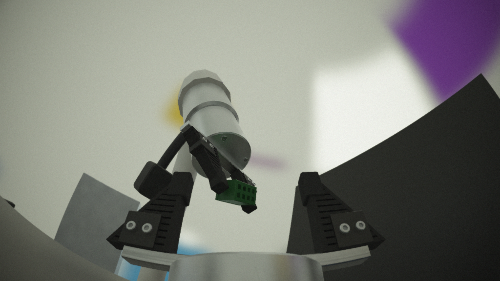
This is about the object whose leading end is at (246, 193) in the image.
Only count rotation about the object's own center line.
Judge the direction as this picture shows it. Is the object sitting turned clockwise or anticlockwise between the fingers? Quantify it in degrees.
Anticlockwise, 14 deg

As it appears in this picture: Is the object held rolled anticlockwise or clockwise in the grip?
Anticlockwise

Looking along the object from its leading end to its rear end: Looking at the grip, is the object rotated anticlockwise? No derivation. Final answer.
Yes
